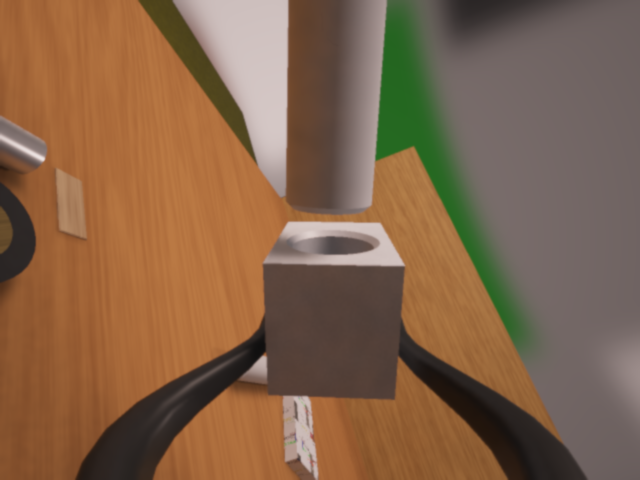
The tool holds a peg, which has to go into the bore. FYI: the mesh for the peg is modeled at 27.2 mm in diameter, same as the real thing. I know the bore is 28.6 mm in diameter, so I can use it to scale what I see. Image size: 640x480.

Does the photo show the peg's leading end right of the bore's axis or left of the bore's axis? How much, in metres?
left, 0.0018 m

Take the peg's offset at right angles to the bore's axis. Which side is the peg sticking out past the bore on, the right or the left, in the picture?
left

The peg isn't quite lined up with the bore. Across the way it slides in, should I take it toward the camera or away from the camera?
away

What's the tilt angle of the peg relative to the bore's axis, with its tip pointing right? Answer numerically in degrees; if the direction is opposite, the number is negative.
-2

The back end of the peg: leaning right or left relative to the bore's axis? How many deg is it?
right, 2°

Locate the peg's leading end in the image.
x=328, y=208

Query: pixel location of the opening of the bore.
x=333, y=240

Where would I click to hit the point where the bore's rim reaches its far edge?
x=333, y=231

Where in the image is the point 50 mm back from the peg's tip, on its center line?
x=335, y=33

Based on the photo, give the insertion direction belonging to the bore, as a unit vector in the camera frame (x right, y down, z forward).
[-0.01, 0.96, 0.26]

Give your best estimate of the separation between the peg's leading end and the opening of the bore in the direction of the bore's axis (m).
0.0128 m

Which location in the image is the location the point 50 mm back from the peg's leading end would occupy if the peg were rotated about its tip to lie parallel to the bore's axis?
x=330, y=32

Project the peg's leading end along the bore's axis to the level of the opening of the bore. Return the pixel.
x=327, y=246
